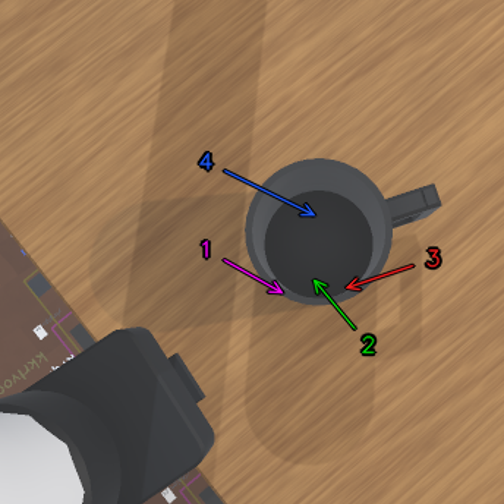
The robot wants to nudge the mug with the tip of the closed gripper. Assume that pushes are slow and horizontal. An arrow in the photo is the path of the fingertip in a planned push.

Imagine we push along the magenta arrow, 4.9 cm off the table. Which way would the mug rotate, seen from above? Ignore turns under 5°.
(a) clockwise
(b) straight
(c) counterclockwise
c
